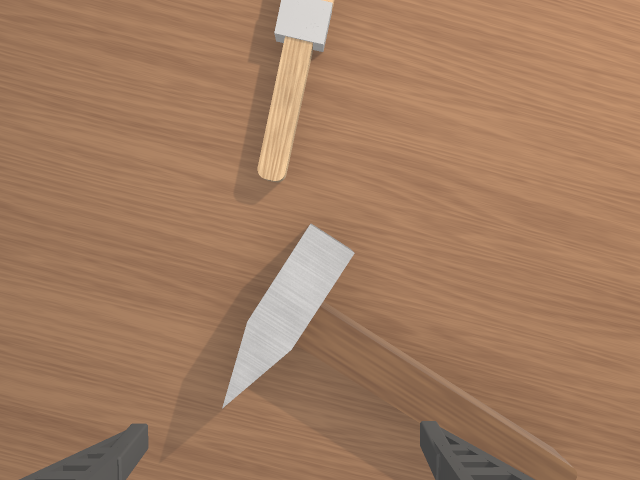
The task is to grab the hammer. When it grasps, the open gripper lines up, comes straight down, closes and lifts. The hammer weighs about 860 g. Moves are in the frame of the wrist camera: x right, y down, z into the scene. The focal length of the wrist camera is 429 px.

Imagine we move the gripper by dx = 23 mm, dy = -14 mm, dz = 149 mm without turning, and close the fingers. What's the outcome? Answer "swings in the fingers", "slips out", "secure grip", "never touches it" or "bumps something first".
bumps something first

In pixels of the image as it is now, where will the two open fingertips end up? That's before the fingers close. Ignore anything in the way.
(273, 311) and (401, 310)

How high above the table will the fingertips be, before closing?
11 mm

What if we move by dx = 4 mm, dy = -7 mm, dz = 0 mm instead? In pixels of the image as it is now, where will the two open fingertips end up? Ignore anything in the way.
(163, 412) and (434, 410)

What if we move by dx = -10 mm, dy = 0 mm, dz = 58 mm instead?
(177, 377) and (366, 375)
